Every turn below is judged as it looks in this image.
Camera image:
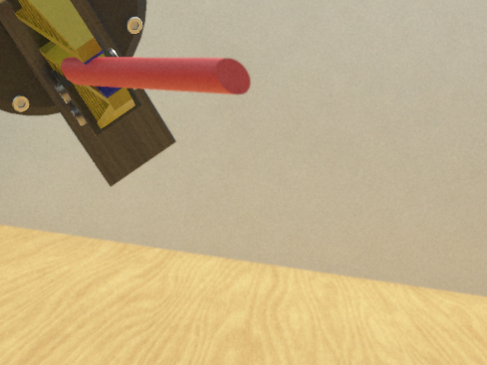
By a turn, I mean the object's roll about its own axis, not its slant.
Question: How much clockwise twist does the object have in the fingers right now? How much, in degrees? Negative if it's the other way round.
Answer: -18
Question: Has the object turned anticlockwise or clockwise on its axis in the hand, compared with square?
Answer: Anticlockwise
